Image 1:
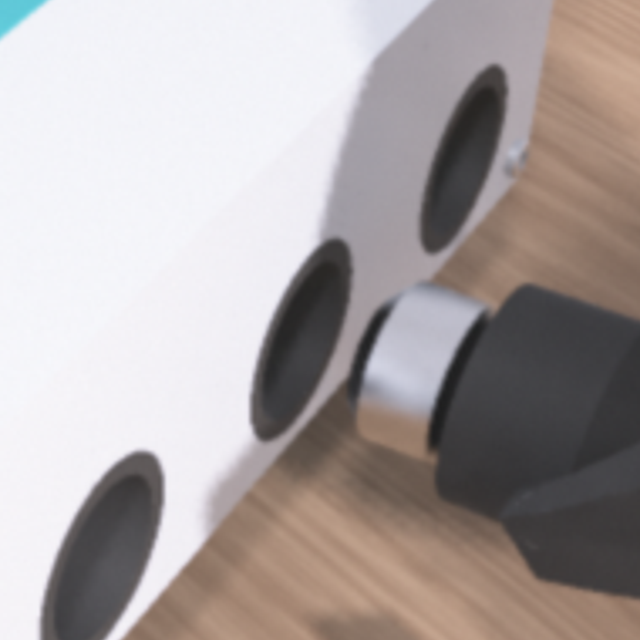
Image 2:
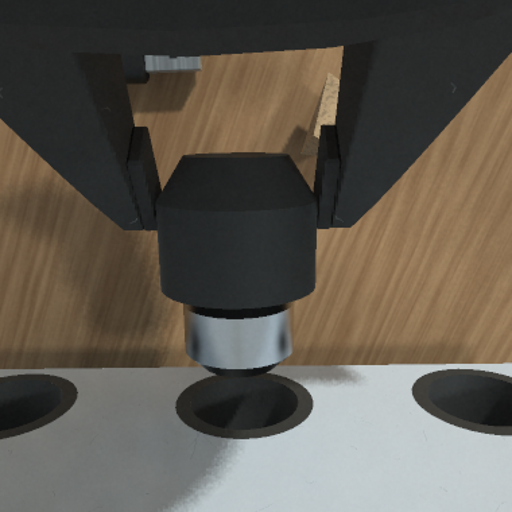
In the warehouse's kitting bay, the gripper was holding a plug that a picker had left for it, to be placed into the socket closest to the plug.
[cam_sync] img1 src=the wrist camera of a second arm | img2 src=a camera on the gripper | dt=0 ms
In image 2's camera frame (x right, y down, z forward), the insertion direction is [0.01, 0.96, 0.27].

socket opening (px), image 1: (301, 341)
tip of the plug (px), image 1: (373, 352)
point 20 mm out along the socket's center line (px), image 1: (460, 399)
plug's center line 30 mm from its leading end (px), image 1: (625, 443)
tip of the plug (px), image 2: (240, 360)
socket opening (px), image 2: (244, 401)
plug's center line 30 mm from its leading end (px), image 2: (236, 188)
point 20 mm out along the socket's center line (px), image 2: (242, 296)
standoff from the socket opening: 0.88 cm
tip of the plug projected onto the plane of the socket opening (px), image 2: (241, 405)
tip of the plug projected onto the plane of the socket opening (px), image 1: (305, 327)
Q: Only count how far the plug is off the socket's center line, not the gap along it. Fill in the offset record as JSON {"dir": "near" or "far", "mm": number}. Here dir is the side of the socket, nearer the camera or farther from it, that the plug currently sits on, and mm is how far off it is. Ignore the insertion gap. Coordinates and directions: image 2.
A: {"dir": "near", "mm": 1.6}
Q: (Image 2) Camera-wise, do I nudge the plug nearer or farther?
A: farther
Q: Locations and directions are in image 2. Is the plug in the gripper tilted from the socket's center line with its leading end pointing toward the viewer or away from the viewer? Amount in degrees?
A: 0°
